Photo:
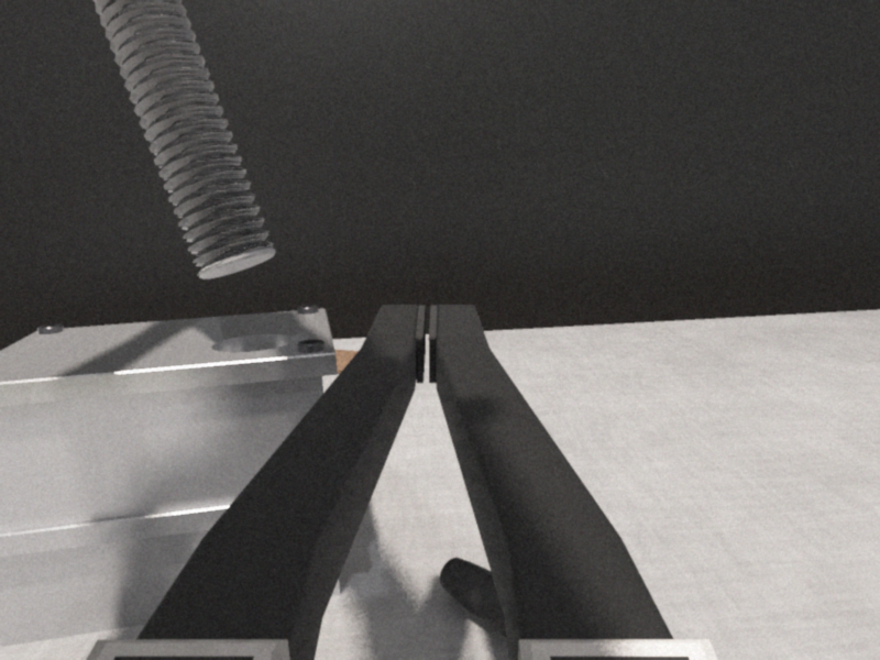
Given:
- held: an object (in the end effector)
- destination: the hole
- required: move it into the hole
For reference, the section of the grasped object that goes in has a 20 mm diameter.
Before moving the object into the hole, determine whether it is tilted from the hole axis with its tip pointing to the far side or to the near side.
near side

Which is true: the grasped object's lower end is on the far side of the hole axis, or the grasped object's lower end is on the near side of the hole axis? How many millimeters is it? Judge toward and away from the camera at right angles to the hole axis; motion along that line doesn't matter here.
near side, 1.4 mm

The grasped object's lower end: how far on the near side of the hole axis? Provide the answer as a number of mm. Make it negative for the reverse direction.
1.4

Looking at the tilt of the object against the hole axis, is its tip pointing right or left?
right

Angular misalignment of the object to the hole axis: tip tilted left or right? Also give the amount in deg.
right, 15°

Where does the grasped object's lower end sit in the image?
(238, 266)

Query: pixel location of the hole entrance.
(253, 342)

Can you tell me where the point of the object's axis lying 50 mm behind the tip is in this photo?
(165, 72)

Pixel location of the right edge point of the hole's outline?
(293, 338)

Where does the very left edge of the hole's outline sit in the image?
(211, 347)

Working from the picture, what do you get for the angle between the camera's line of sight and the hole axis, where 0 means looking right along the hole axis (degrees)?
78°

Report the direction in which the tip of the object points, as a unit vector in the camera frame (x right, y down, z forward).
[0.34, 0.94, 0.05]

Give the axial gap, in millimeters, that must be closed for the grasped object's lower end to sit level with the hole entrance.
19.7 mm

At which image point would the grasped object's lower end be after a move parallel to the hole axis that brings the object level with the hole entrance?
(246, 344)
